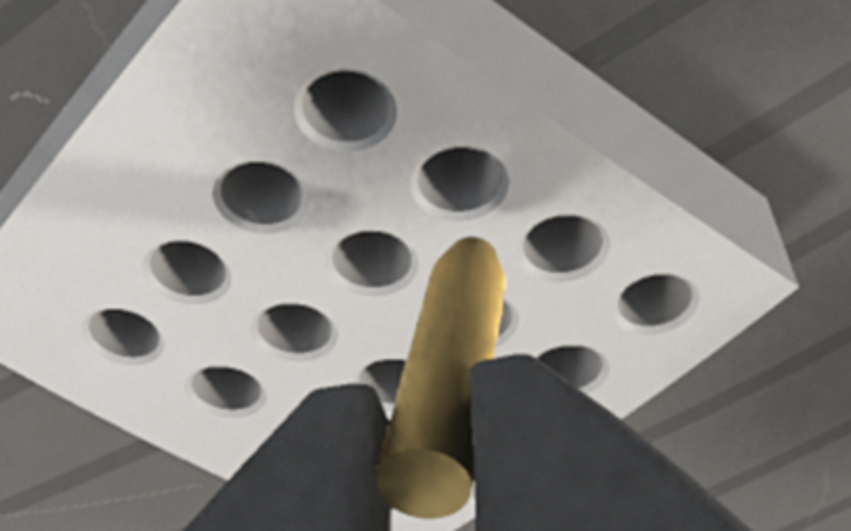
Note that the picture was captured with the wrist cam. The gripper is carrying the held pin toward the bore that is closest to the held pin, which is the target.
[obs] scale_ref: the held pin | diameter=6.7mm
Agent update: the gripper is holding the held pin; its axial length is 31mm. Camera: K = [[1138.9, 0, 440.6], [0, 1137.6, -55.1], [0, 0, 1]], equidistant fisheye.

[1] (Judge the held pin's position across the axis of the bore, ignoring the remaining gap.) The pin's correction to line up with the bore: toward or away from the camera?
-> Toward
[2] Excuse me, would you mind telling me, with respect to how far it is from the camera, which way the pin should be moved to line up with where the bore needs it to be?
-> Nearer the camera
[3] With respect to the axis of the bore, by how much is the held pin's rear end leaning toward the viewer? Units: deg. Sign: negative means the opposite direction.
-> 13
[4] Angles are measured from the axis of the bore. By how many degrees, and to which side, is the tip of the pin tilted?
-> 8° to the right
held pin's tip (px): [472, 257]
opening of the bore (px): [459, 184]
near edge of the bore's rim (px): [458, 151]
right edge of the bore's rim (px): [502, 182]
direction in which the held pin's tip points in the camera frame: [0.13, -0.26, 0.96]
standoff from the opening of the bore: 7 mm
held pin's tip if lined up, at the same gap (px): [462, 233]
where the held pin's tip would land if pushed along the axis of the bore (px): [470, 208]
